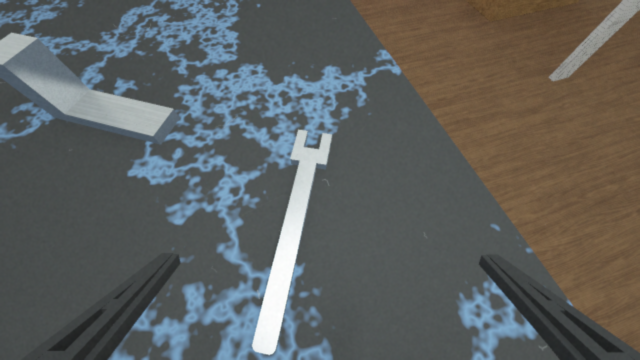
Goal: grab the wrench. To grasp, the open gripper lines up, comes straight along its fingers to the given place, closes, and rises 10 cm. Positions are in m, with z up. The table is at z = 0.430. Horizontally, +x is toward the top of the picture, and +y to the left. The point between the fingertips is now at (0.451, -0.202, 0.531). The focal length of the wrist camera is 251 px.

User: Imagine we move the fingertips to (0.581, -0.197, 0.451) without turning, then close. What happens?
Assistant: The fingers miss it, and close on air.
